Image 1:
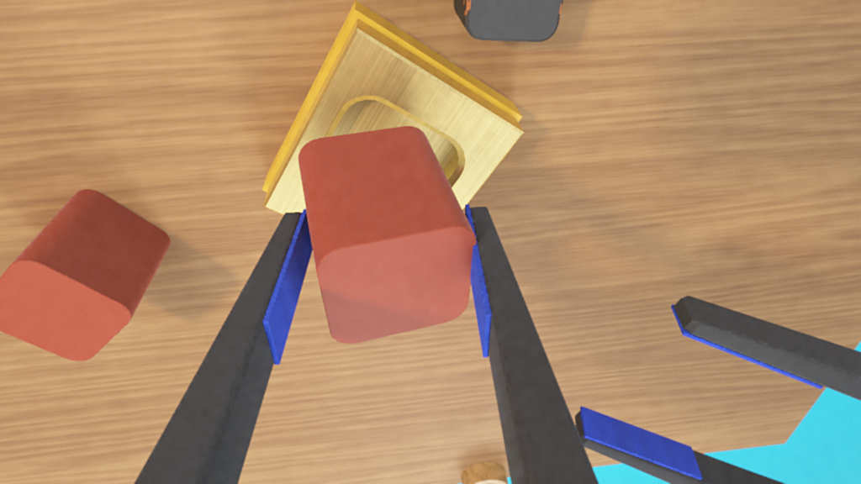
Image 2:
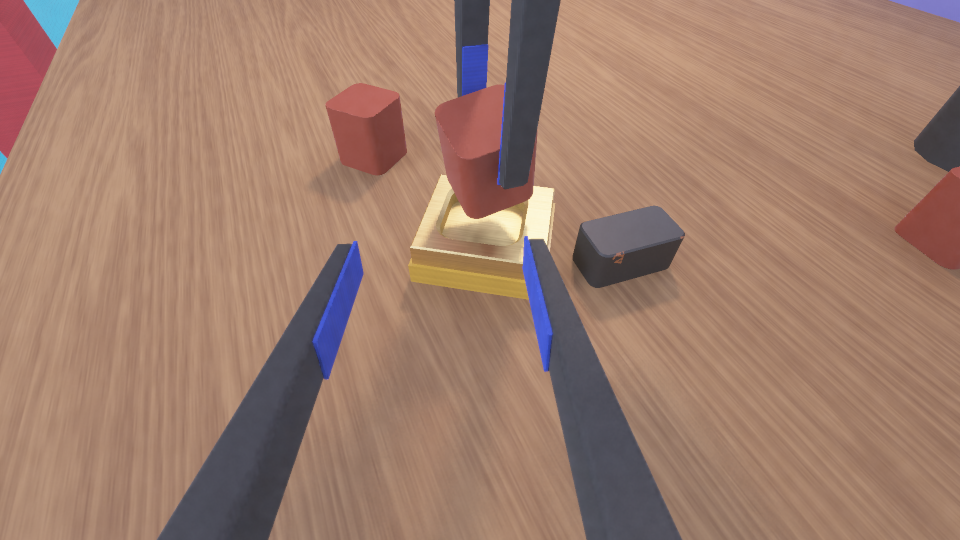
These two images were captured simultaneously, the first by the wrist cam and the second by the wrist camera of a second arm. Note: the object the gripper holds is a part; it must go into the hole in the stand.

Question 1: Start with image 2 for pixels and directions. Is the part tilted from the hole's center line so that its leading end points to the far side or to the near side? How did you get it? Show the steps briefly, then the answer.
If it were straight, the part would be seen about 53° from end-on
It's seen about 40° from end-on
Its back end leans 53 - 40 = 13° to the near side, so its leading end points to the far side
=> Far side
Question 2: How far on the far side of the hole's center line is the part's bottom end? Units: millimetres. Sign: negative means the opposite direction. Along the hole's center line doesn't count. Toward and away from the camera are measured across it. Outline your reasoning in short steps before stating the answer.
Image 2: leading end at [489, 183], hole at [483, 212]
Image 1: leading end at [367, 184], hole at [383, 175]
Let g be the gap along the axis, d the offset away from image 2's camera, and s the offset to the right in image 2
s ≈ 2.6 mm
In image 2 it looks 14.9 mm out along the axis: 0.76 g + 0.65 d = 14.9
In image 1 it looks -5.0 mm across the axis (right is positive): -0.92 d + 0.39 s = -5.0
Solving: g = 14.0 mm, d = 6.5 mm
=> 6.5
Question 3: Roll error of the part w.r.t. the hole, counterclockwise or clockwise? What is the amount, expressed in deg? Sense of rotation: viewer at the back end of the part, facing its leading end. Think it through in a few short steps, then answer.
Across its leading end, its midline runs from [456, 196] to [521, 171]
Matched to the hole, that would run from [454, 180] to [525, 187]
So it's rolled about 34° counterclockwise
=> Counterclockwise, 34°
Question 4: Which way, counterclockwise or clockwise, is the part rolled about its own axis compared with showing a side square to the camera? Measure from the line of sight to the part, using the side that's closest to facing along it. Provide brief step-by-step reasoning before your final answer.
Across its leading end, its midline runs from [456, 196] to [521, 171]
Square to the camera, that would run from [453, 186] to [525, 180]
So it's rolled about 21° counterclockwise
=> Counterclockwise
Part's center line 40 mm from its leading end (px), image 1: [399, 285]
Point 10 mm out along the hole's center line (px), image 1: [384, 190]
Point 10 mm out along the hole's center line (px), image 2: [483, 197]
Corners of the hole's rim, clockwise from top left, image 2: [454, 184], [526, 193], [516, 245], [435, 234]
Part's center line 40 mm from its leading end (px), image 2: [485, 122]
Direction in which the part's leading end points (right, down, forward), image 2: [0.06, 0.48, 0.88]
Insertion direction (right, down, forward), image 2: [-0.01, 0.66, 0.75]
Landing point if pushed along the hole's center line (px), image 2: [488, 205]
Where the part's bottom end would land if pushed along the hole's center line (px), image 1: [367, 162]
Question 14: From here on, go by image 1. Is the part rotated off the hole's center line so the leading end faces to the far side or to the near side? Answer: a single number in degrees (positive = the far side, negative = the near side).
-8
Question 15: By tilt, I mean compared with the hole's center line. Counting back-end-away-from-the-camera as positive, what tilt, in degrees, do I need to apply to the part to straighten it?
-8 degrees
